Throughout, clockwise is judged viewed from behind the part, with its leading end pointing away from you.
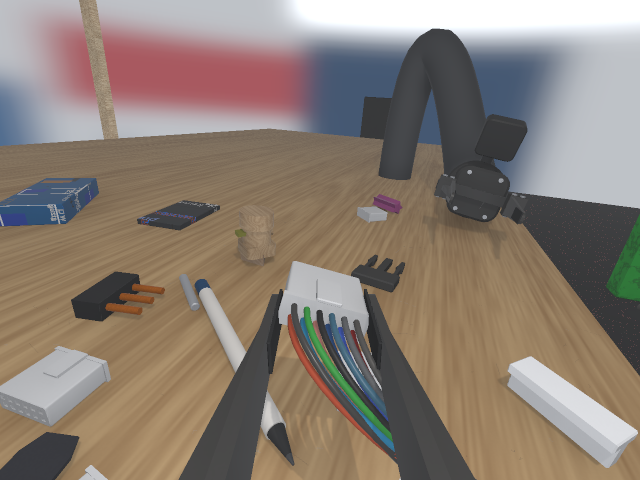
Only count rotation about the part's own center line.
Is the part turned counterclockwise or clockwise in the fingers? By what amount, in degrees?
clockwise, 16.8°

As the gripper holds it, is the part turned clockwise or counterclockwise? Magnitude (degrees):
clockwise, 16.8°
